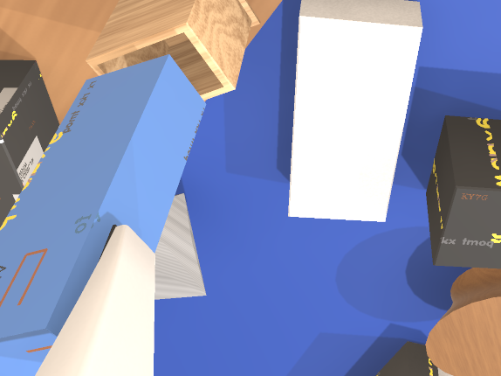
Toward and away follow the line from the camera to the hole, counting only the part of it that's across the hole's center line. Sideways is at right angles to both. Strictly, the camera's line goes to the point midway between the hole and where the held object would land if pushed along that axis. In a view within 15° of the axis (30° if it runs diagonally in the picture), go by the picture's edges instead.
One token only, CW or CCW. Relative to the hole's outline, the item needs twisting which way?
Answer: CCW

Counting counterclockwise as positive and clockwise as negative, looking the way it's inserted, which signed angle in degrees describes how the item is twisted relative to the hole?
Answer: -2°

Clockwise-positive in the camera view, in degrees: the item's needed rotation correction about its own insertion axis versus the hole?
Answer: -2°

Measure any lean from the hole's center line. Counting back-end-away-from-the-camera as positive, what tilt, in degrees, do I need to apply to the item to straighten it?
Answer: -3 degrees

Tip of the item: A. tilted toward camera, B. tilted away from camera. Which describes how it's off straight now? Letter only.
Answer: A

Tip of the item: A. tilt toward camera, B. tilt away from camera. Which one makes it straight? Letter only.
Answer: B

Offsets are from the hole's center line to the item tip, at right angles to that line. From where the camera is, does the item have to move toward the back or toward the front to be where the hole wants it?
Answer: back

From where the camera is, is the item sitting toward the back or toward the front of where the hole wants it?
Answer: front

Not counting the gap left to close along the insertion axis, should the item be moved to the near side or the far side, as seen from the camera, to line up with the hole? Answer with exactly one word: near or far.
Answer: far

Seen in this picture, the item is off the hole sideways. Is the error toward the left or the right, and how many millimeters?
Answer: Toward the left, 2.0 mm

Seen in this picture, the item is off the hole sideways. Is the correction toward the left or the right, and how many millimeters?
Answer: Toward the right, 2.0 mm

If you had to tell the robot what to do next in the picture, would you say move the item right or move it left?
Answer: I'd say move it right.

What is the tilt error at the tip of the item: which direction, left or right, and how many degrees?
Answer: Right, 2°

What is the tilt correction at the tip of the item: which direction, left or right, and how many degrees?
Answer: Left, 2°
